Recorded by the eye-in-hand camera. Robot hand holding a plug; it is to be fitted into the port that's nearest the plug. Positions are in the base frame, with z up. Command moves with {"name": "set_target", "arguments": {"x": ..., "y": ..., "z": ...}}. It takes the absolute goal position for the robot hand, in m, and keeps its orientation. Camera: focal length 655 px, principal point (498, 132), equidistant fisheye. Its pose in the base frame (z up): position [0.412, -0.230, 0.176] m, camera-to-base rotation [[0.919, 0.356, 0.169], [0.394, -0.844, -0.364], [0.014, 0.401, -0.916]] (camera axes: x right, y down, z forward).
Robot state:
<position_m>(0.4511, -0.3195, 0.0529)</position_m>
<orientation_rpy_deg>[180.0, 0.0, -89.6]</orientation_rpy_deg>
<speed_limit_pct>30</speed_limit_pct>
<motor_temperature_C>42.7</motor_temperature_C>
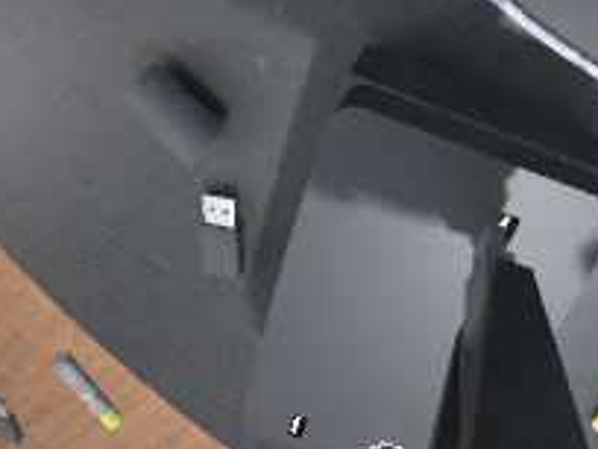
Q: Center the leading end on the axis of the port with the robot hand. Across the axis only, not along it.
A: {"name": "set_target", "arguments": {"x": 0.4546, "y": -0.3175, "z": 0.0529}}
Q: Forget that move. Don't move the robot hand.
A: {"name": "set_target", "arguments": {"x": 0.4511, "y": -0.3195, "z": 0.0529}}
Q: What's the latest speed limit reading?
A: 30%
